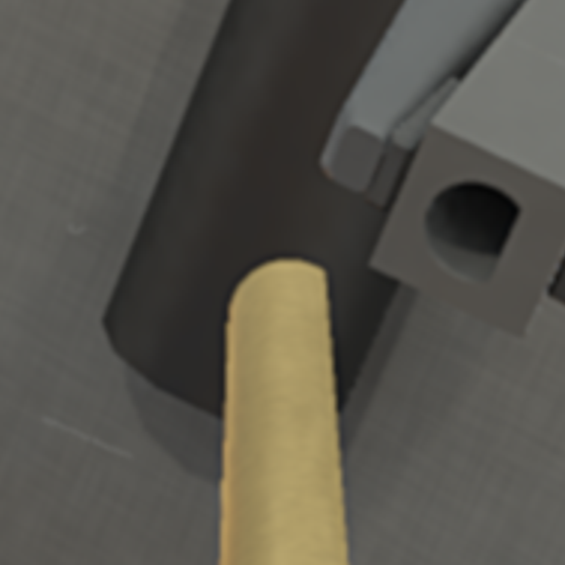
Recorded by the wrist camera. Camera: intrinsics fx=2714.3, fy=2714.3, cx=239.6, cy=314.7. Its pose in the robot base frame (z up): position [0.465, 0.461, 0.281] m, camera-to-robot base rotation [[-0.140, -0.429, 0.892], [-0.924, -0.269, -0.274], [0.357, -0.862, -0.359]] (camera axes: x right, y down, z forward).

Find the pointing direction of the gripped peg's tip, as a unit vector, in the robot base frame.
[0.98, -0.19, -0.09]
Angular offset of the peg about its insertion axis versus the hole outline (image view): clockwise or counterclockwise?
counterclockwise
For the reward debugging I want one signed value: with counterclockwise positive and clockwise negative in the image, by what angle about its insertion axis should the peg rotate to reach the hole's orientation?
-20°
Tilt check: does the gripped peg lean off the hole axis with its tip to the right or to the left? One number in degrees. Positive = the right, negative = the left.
-18
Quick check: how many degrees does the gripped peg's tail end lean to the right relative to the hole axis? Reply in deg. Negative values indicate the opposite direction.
18
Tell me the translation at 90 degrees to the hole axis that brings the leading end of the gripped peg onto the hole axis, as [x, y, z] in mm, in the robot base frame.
[-2.7, -6.1, -1.8]
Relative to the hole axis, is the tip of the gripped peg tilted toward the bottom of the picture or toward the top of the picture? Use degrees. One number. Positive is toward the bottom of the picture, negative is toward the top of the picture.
8
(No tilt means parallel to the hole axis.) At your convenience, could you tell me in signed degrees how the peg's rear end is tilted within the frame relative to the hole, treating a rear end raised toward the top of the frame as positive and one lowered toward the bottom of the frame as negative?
+8°
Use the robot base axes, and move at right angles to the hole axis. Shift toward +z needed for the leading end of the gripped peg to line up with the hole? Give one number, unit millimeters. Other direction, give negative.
-1.8
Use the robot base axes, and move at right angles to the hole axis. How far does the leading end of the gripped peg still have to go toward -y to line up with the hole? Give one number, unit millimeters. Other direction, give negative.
6.1
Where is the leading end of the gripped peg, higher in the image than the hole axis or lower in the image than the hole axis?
higher
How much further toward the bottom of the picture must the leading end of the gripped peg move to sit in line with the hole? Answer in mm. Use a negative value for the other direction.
3.9
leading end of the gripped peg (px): (288, 317)
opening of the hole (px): (476, 232)
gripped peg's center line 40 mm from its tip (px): (296, 548)
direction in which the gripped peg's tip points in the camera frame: [0.01, -0.29, 0.96]
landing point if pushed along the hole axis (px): (402, 172)
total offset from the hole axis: 6.9 mm
